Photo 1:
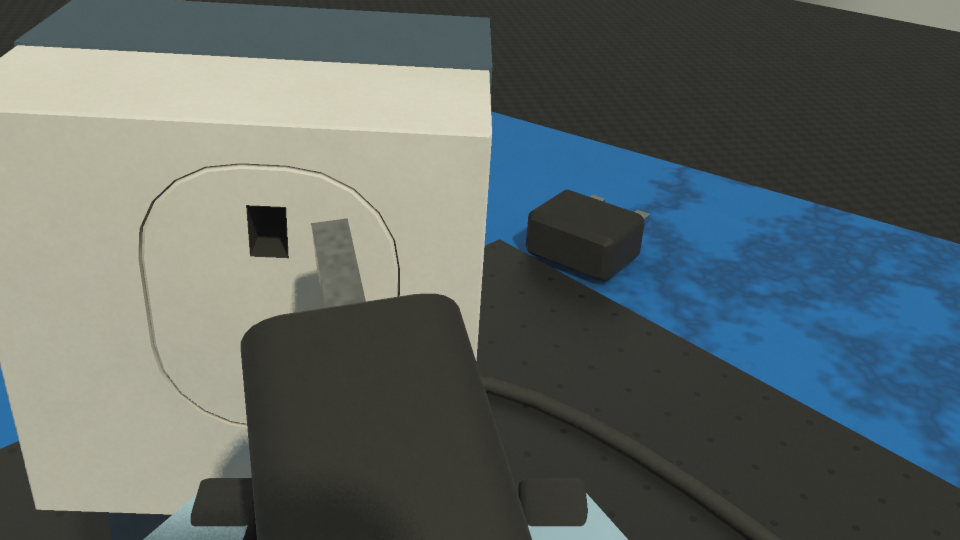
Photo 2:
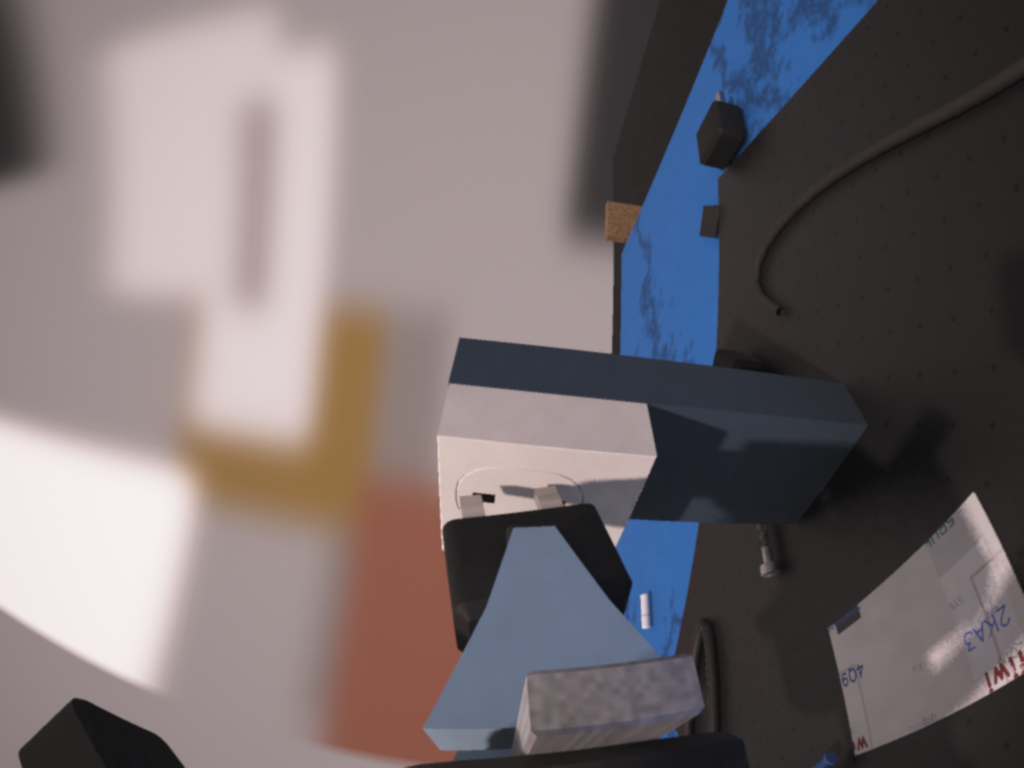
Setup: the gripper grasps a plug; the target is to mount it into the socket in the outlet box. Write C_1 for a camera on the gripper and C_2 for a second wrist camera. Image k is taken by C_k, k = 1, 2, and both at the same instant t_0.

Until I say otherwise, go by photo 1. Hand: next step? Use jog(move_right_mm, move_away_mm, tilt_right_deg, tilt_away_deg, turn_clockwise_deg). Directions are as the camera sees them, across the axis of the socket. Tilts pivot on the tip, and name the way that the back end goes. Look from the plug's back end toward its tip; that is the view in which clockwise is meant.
jog(-7.6, 6.1, -17, -9, 3)
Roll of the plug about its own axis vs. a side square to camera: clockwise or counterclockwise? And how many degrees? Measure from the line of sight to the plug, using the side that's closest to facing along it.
3° clockwise
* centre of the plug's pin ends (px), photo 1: (338, 306)
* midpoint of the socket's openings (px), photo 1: (272, 308)
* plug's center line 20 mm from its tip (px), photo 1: (364, 441)
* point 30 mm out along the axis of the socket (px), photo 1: (217, 474)
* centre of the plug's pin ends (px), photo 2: (507, 495)
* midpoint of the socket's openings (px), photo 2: (518, 501)
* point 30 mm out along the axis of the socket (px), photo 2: (513, 587)
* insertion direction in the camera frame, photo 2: [0.06, -0.65, 0.76]
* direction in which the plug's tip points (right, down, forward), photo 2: [-0.19, -0.44, 0.88]
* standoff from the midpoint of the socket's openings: 4.8 mm
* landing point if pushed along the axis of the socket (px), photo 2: (508, 482)
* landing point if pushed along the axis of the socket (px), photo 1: (343, 285)
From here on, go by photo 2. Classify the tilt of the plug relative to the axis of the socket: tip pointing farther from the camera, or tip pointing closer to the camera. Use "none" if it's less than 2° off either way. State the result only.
farther
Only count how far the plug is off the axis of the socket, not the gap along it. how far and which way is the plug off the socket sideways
3.6 mm left
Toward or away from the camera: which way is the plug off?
Toward the camera
